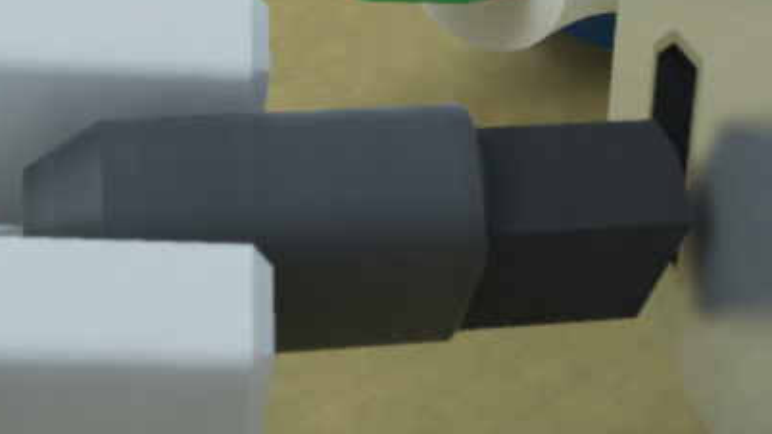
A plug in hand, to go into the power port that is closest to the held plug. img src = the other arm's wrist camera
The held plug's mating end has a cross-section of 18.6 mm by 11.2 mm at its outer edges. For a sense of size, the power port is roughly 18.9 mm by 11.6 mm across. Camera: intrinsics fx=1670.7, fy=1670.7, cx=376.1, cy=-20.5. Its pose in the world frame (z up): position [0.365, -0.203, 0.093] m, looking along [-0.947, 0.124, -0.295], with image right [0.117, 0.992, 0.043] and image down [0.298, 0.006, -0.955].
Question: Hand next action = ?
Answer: Tilt the plug's back end 3° up in the image and 3° away from the camera, pivoting on its tip. Twist it 37° counterclockwise, as seen from its back end. Shift the plug 5.9 mm up in the image and 3.2 mm away from the camera. Then guide it straight in.
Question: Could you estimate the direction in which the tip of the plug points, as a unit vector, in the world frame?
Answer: [-0.06, 1.00, 0.02]
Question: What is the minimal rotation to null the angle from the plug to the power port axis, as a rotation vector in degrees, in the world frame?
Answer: [-1, 0, -4]
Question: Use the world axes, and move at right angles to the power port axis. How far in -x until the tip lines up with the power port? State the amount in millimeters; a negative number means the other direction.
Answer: 5.3
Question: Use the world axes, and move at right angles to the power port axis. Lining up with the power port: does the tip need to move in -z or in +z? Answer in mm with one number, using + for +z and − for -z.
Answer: 4.1
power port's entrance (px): [668, 145]
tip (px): [651, 213]
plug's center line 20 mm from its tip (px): [425, 226]
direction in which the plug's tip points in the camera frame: [0.98, -0.03, 0.18]
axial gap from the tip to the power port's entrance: 2.6 mm
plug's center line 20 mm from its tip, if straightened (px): [423, 215]
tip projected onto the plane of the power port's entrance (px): [681, 212]
